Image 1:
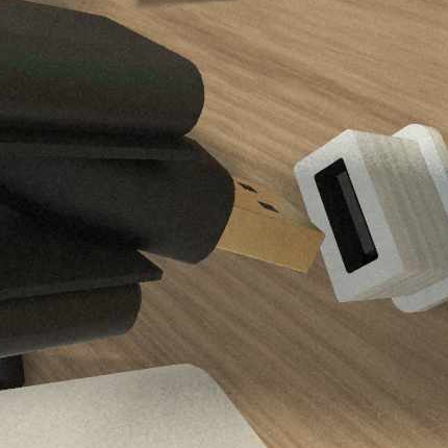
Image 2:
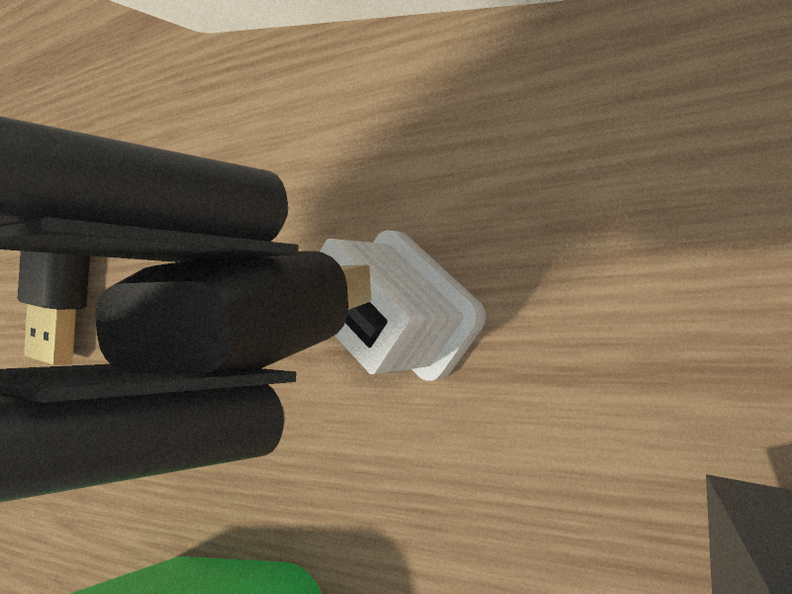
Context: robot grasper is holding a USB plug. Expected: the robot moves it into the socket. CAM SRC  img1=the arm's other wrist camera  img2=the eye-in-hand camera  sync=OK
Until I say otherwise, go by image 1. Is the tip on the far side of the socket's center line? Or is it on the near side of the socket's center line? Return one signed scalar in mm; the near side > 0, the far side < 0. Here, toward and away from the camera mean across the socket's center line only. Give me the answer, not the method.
-2.2
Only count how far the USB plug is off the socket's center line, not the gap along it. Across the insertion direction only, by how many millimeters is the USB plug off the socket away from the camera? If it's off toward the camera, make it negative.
+2.2 mm
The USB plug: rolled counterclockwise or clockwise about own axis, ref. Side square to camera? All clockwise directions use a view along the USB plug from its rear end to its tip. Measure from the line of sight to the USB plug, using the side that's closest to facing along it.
clockwise
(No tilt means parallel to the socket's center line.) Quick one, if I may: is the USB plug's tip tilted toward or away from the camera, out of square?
Toward
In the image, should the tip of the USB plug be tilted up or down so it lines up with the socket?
up
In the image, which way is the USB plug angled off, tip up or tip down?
Tip down
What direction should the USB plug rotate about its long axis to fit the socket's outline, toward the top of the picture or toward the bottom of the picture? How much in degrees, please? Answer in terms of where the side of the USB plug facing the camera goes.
39 degrees down
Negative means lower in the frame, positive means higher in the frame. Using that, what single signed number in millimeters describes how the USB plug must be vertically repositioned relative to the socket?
+1.8 mm
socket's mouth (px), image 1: x=344, y=215
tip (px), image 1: x=291, y=230
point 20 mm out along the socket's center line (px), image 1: x=209, y=210
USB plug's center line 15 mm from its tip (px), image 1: x=169, y=191
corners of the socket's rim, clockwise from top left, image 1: x=313, y=175, x=342, y=156, x=379, y=257, x=347, y=274
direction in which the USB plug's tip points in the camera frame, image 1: [0.79, 0.30, 0.53]
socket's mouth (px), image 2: x=349, y=304
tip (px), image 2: x=325, y=284
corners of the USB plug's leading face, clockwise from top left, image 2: x=280, y=267, x=370, y=264, x=372, y=301, x=282, y=303
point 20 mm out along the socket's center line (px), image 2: x=233, y=306
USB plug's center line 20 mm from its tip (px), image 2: x=242, y=306
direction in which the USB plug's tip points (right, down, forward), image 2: [0.32, -0.12, 0.94]
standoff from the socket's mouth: 6.2 mm
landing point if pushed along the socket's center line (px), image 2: x=357, y=285
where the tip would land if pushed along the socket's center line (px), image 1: x=329, y=230
